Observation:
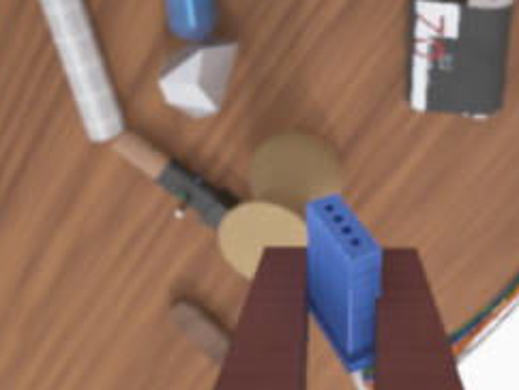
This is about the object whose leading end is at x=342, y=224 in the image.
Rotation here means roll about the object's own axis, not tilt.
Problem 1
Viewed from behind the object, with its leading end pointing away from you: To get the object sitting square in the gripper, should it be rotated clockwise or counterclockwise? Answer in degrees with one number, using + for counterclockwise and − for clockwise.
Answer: 28
